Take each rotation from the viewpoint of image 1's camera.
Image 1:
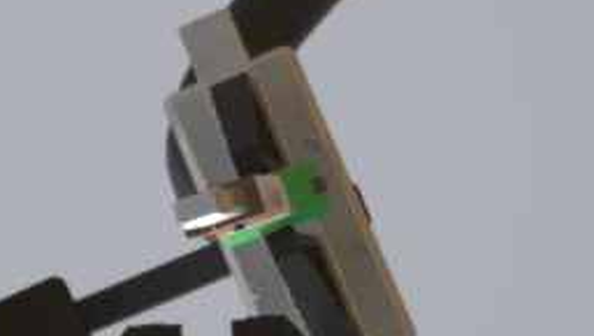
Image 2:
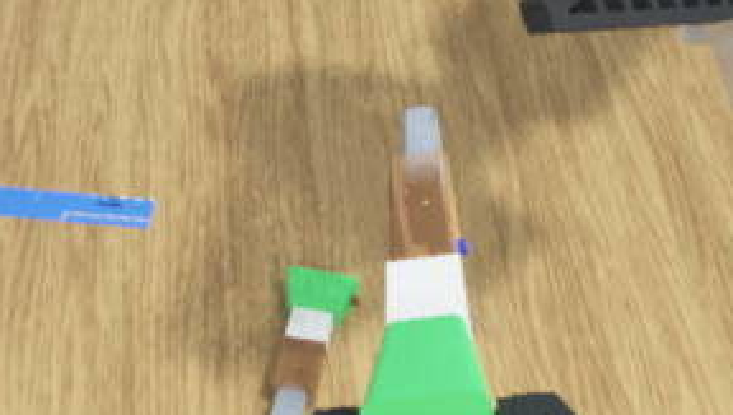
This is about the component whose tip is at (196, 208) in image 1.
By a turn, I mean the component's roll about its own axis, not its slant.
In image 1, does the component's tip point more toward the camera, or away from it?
toward
